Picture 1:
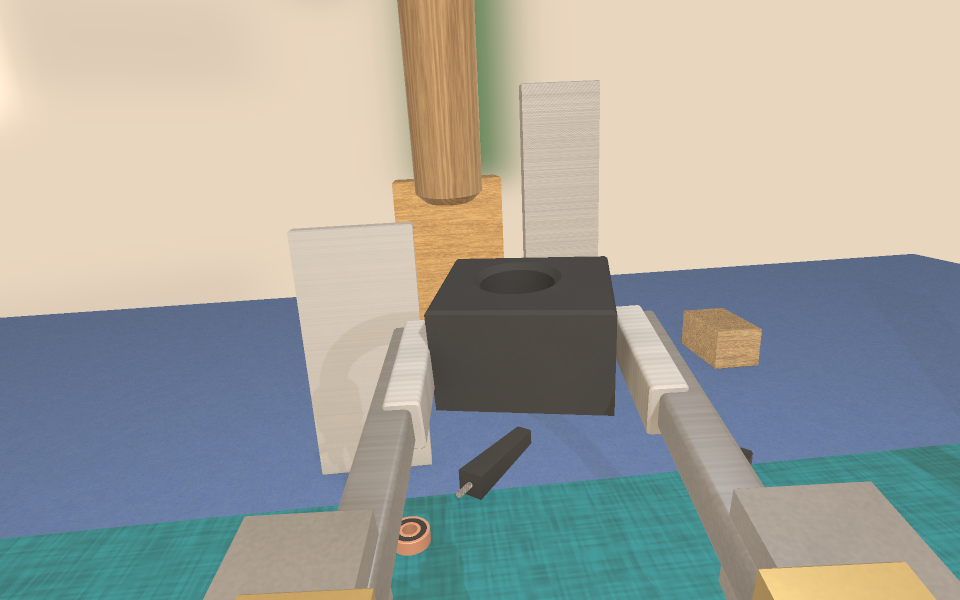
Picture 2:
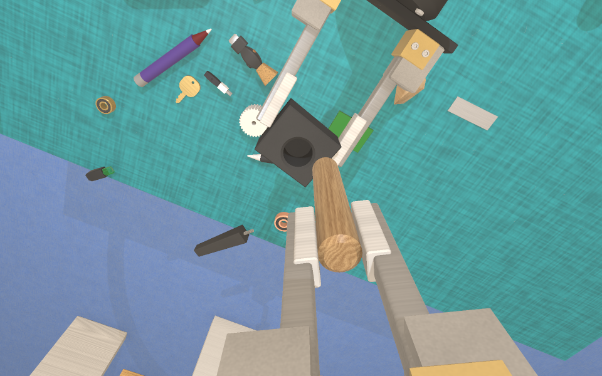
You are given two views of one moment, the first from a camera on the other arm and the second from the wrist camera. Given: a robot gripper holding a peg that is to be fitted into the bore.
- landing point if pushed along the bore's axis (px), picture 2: (322, 156)
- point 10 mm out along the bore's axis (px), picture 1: (514, 239)
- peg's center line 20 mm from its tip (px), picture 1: (443, 106)
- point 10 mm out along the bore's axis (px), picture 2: (297, 159)
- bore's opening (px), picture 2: (297, 153)
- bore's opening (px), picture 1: (516, 276)
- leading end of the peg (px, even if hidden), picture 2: (325, 168)
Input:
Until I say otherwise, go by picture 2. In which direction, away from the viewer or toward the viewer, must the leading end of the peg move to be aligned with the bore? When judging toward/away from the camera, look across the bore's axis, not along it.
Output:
toward
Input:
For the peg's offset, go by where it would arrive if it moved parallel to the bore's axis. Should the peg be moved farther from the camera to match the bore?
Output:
No
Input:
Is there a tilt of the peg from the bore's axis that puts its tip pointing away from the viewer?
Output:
yes
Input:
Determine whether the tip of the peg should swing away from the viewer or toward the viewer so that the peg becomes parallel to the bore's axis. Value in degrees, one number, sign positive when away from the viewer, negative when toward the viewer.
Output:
-2
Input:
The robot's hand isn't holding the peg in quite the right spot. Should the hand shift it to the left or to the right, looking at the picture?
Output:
It should shift it to the left.
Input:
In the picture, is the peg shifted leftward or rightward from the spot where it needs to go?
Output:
It's shifted rightward.
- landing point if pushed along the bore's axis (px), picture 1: (458, 290)
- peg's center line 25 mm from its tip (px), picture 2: (327, 184)
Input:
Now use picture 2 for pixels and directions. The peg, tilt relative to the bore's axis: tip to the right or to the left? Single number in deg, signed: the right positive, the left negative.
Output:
+1
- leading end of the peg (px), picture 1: (449, 199)
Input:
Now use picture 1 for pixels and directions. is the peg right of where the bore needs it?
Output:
no
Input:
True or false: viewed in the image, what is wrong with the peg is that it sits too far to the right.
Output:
False
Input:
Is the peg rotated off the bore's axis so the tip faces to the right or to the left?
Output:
left
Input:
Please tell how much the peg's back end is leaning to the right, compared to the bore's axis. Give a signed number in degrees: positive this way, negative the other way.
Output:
+2
